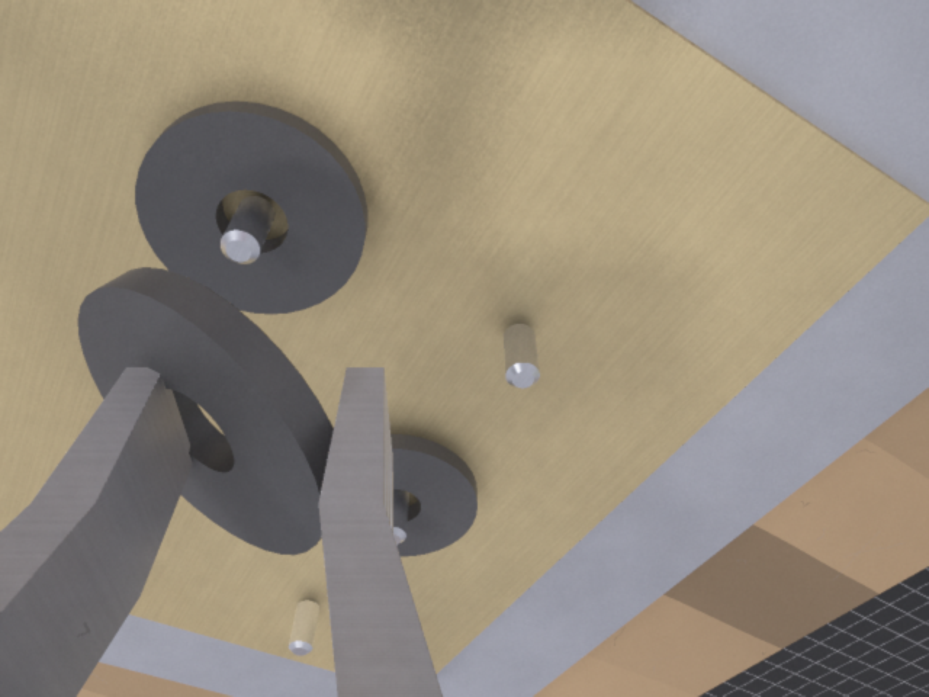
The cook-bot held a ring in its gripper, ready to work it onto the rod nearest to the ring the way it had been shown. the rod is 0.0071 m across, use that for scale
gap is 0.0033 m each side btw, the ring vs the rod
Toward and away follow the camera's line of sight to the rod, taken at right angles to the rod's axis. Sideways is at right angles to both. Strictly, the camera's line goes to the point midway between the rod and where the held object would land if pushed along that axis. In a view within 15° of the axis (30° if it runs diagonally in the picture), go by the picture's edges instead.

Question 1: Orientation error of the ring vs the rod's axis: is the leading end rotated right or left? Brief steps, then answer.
Leading end at (225, 408)
10 mm back along its center line: (167, 454)
If it were straight, that would be at (205, 462)
The difference has a component of 37.8 px left
At about 8.24 px/mm, that's 37.8 / 8.24 = 4.6 mm
Its back end leans asin(4.6 / 10) = 27° that way, so its leading end points right
=> right
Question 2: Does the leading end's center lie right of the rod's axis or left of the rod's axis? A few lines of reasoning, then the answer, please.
Leading end at (225, 408), rod at (238, 251)
Gap along the axis ≈ 42.4 mm
Pushed straight on, it lands at (286, 248)
Its miss has a component of 42.8 px right
Scale that way ≈ 5.77 px/mm
Offset = 42.8 / 5.77 = 7.4 mm
=> right
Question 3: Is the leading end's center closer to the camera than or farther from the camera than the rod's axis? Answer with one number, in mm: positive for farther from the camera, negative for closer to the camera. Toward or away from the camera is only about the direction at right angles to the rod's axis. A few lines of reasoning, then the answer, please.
Leading end at (225, 408), rod at (238, 251)
Gap along the axis ≈ 42.4 mm
Pushed straight on, it lands at (286, 248)
Its miss has a component of 21.2 px closer to the camera
Scale that way ≈ 4.57 px/mm
Offset = 21.2 / 4.57 = 4.6 mm
=> -4.6
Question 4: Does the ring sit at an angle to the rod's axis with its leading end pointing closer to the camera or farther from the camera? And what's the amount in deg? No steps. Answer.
closer, 18°
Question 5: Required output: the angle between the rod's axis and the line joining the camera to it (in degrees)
35°
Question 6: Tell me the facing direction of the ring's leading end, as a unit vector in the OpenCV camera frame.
[0.53, -0.54, 0.65]
